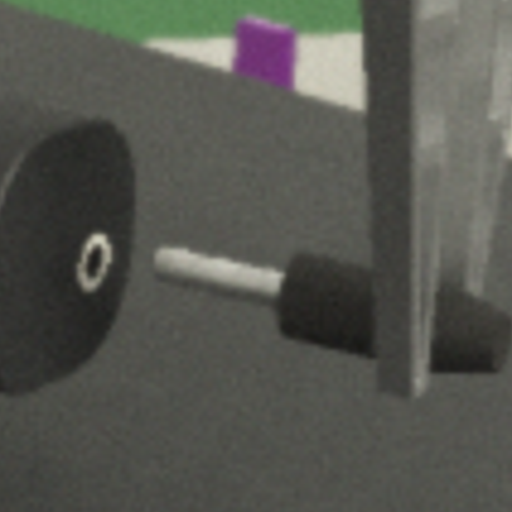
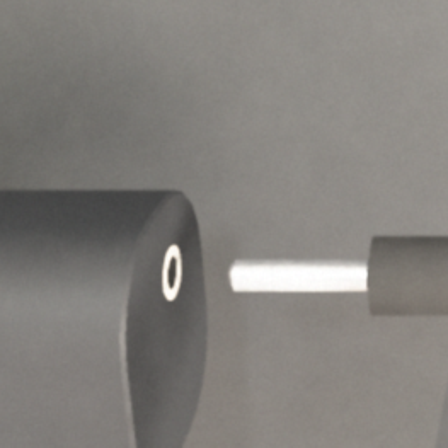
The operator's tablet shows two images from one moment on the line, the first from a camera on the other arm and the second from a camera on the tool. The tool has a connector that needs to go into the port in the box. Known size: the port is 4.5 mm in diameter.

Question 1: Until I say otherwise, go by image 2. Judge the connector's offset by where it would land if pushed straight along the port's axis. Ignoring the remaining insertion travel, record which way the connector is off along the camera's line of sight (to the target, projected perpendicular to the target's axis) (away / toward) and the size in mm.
Toward, 2 mm
